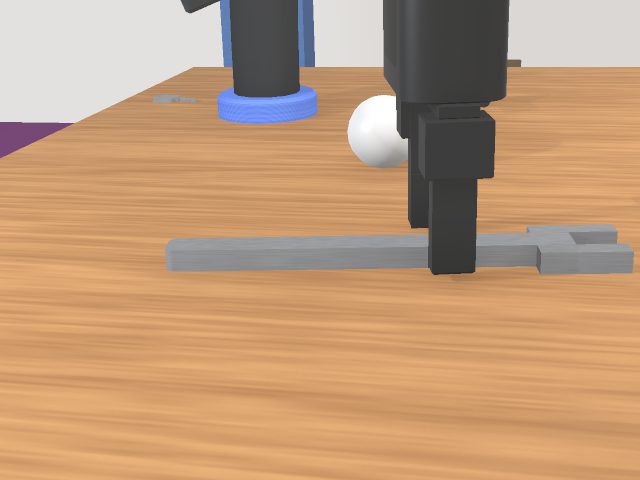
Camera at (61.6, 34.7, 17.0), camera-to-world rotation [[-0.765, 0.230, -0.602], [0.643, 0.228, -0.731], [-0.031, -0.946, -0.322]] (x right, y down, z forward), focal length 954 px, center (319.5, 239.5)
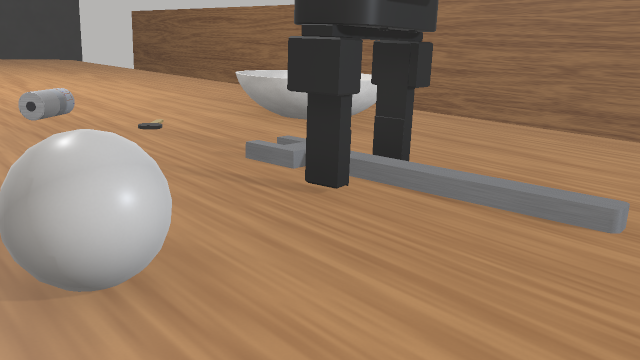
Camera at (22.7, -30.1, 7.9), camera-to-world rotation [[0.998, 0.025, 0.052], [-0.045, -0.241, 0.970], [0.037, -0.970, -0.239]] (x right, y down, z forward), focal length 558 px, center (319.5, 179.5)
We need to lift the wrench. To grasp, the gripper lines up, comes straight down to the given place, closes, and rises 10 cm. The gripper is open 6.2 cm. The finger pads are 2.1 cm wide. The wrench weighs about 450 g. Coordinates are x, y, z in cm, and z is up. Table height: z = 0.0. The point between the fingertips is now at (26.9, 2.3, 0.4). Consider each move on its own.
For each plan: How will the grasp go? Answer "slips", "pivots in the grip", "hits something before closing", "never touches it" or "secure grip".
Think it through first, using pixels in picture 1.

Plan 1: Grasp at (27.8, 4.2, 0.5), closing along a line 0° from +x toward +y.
Open fingertips: (410, 272) and (495, 242)
Their height above the table: 0.5 cm
Way in: a finger hits the wrench at (503, 233).
Answer: hits something before closing

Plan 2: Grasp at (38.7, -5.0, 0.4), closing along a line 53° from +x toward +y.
Open fingertips: (177, 246) and (165, 289)
Their height above the table: 0.4 cm
Way in: clear.
The fingers overlap it by 0.7 cm from their tips.
Width at the pads: 1.9 cm
Once gripped, the pads press on it head-on.
Weight: about 450 g
Center of mass: (413, 251), 12.1 cm horizontally from the middle of where it's gripped
That's more twist than the pads can resist.
Answer: pivots in the grip

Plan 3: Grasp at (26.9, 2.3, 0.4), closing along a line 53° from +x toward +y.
Open fingertips: (429, 227) and (449, 266)
Their height above the table: 0.4 cm
Way in: clear.
The fingers overlap it by 0.7 cm from their tips.
Width at the pads: 1.8 cm
Once gripped, the pads press on it head-on.
Weight: about 450 g
Center of mass: (413, 251), 1.5 cm horizontally from the middle of where it's gripped
The pads can hold that.
Answer: secure grip

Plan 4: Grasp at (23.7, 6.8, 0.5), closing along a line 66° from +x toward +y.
Open fingertips: (518, 232) and (579, 271)
Their height above the table: 0.5 cm
Way in: clear.
The fingers overlap it by 0.7 cm from their tips.
Width at the pads: 4.7 cm
Once gripped, the pads press on it about 10° from head-on.
Weight: about 450 g
Center of mass: (413, 251), 6.9 cm horizontally from the middle of where it's gripped
That's more twist than the pads can resist.
Answer: pivots in the grip

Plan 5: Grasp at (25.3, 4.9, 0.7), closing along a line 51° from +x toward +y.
Open fingertips: (486, 226) and (510, 266)
Their height above the table: 0.7 cm
Way in: clear.
The fingers overlap it by 0.5 cm from their tips.
Width at the pads: 1.9 cm
Once gripped, the pads press on it head-on.
Weight: about 450 g
Center of mass: (413, 251), 4.3 cm horizontally from the middle of where it's gripped
The pads can hold that.
Answer: secure grip

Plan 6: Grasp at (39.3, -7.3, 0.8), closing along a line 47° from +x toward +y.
Open fingertips: (121, 272) and (150, 231)
Their height above the table: 0.8 cm
Way in: clear.
Between the pads: nothing. They close 0.5 cm to the side of it.
Answer: never touches it
